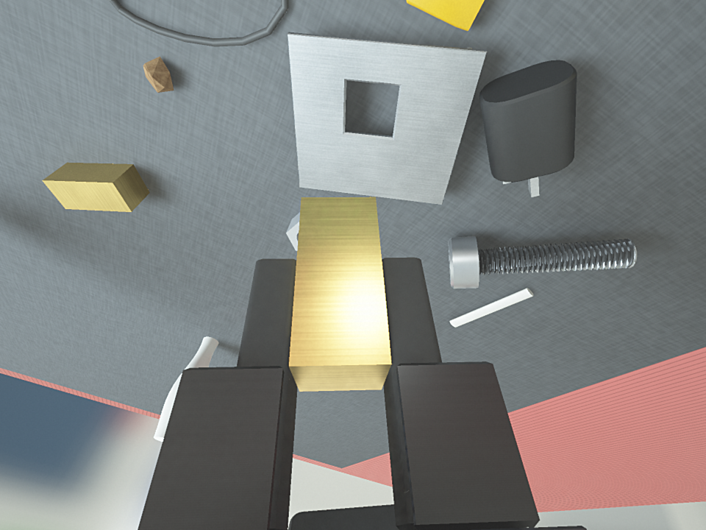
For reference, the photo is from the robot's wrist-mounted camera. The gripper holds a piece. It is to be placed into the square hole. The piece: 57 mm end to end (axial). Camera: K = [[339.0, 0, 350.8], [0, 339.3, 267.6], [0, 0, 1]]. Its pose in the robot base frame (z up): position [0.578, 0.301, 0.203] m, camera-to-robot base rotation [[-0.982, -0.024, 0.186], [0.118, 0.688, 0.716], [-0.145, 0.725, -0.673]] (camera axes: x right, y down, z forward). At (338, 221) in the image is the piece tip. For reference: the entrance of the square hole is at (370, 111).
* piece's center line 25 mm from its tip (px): (339, 280)
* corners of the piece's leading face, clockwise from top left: (301, 197), (375, 197), (370, 242), (307, 243)
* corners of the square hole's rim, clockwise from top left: (346, 81), (399, 86), (392, 138), (344, 133)
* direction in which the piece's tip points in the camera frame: [-0.03, -0.84, 0.55]
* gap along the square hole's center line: 89 mm
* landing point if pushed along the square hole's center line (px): (366, 118)
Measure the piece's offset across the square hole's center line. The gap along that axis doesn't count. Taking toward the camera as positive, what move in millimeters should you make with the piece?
4 mm
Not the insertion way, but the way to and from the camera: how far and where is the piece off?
4 mm too far from the camera
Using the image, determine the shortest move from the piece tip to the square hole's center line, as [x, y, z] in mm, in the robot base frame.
[-2.4, -3.7, 0.0]
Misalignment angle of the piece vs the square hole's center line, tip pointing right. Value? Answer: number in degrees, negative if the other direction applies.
-12
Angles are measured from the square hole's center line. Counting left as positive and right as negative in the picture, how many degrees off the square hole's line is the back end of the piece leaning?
-12°
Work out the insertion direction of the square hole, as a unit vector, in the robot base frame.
[0.00, 0.00, -1.00]
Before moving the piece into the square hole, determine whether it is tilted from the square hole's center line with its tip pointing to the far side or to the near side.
near side
